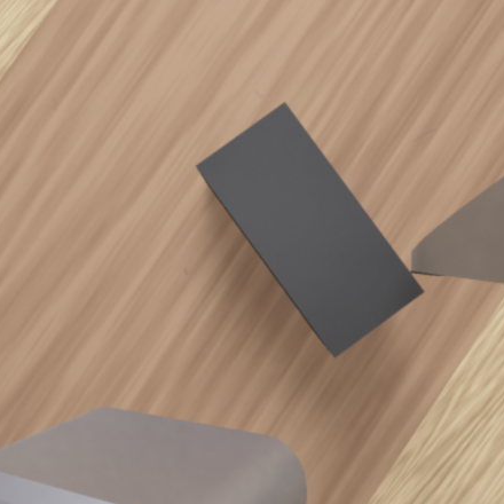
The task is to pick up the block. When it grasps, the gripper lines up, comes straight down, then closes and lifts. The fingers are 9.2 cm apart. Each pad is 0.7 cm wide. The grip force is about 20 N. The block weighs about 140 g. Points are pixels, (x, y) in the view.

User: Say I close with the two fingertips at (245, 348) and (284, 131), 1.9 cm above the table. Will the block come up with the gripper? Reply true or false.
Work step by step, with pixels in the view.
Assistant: Way in: a finger hits the block at (280, 113).
Answer: false
